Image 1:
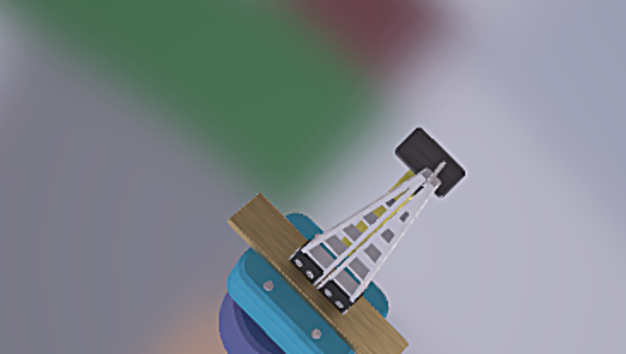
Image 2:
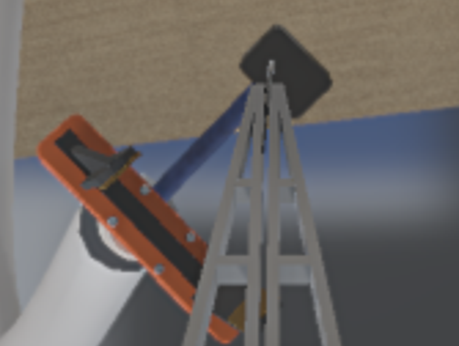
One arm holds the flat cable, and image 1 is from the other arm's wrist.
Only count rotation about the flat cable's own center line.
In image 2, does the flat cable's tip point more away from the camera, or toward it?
away
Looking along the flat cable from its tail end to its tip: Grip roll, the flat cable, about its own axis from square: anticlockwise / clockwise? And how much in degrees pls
clockwise, 7 deg
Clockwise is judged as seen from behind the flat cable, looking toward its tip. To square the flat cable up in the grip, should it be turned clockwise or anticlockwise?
anticlockwise
